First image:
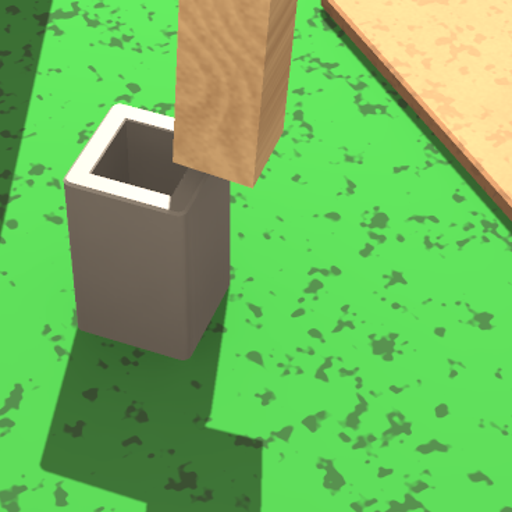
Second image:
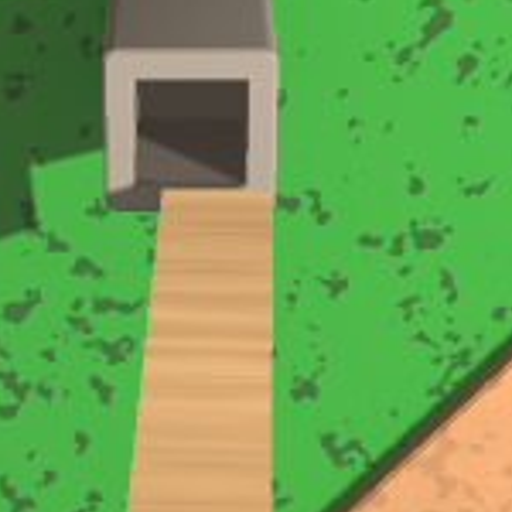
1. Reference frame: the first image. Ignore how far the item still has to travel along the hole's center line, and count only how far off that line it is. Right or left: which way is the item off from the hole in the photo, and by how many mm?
Right, 11.0 mm
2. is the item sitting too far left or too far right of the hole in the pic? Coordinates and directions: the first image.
too far right
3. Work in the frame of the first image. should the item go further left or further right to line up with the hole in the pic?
further left
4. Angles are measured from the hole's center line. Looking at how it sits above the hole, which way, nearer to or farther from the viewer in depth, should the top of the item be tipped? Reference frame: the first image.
Away from the viewer
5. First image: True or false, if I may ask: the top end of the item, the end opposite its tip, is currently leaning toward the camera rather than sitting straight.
True
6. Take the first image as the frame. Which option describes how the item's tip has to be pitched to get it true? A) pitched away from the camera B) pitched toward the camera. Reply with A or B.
B
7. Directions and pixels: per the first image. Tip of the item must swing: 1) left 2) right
2
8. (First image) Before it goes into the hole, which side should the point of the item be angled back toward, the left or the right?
It should be angled back toward the right.
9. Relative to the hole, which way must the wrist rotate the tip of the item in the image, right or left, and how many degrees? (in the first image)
Right, 3 degrees
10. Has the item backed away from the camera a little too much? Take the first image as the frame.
No
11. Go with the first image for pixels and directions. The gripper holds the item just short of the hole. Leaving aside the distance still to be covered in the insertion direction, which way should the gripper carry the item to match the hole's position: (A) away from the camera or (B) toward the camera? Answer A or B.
A
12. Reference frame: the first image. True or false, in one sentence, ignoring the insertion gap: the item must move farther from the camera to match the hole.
True, it must move farther from the camera.
